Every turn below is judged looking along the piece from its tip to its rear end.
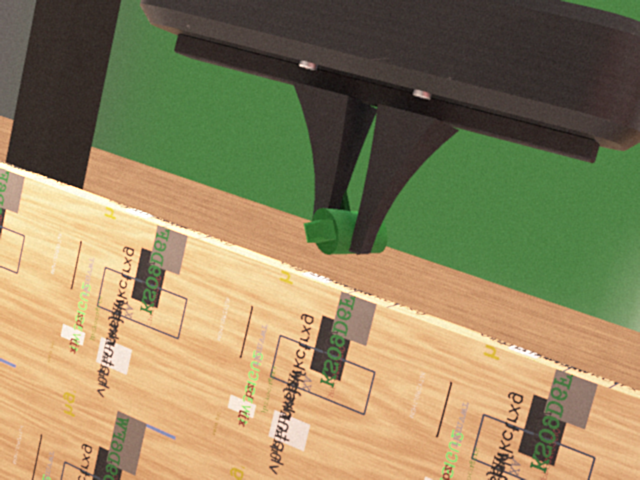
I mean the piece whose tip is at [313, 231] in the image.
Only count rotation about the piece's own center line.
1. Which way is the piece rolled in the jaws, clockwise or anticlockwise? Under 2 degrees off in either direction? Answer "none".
anticlockwise
